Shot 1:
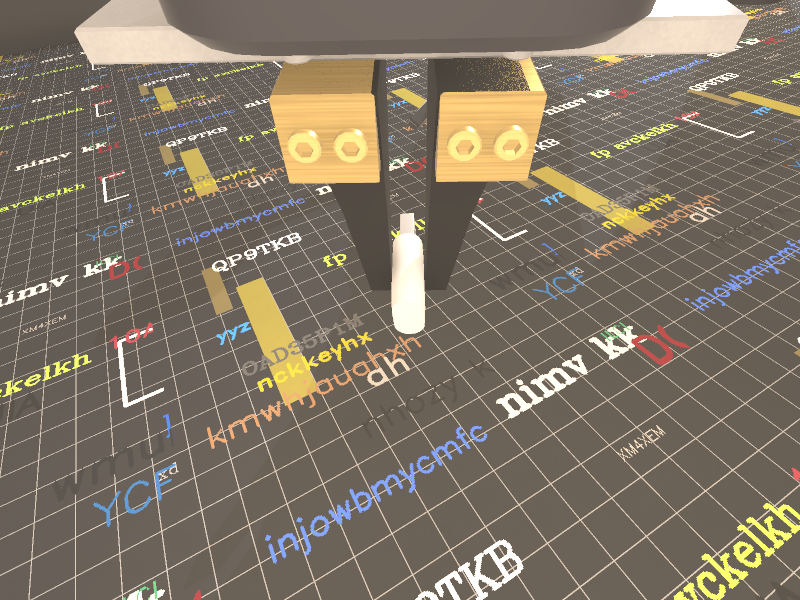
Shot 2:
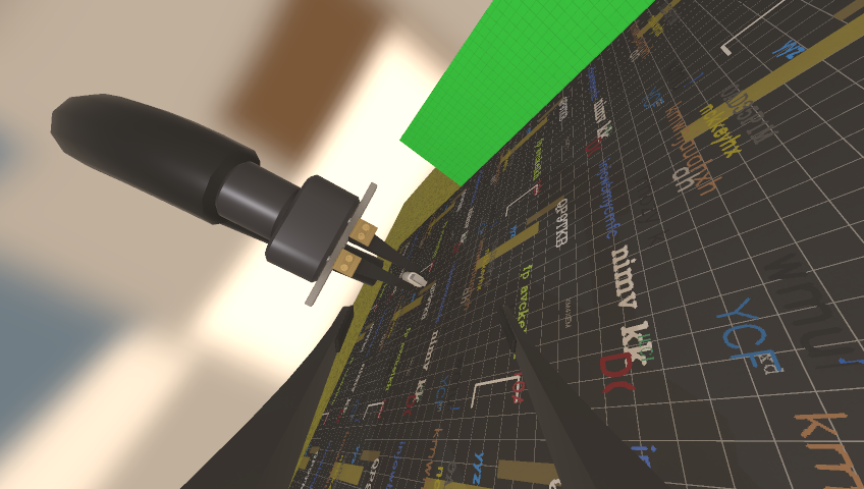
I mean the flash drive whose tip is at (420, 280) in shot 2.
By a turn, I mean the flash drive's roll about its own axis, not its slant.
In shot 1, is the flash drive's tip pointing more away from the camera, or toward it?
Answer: away
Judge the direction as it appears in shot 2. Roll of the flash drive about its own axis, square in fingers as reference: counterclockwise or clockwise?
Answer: clockwise
